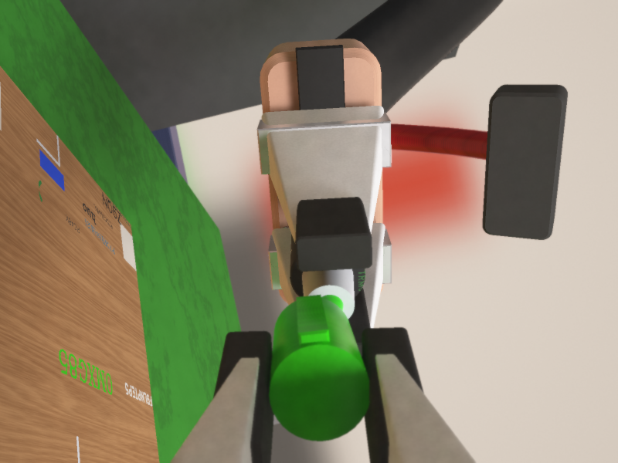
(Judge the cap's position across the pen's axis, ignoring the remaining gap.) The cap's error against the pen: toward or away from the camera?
Toward

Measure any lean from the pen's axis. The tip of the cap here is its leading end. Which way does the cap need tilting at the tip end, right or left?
Right

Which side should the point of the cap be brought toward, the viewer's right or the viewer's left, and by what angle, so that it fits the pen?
The viewer's right, 2°

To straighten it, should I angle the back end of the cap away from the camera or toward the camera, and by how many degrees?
Away from the camera, 20 degrees

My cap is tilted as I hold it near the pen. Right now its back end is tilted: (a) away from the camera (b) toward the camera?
b

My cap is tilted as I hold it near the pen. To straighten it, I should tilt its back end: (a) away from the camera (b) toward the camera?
a

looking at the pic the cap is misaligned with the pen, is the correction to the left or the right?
to the right

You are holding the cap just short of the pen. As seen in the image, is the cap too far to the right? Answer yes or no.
No

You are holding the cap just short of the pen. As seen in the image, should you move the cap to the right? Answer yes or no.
Yes
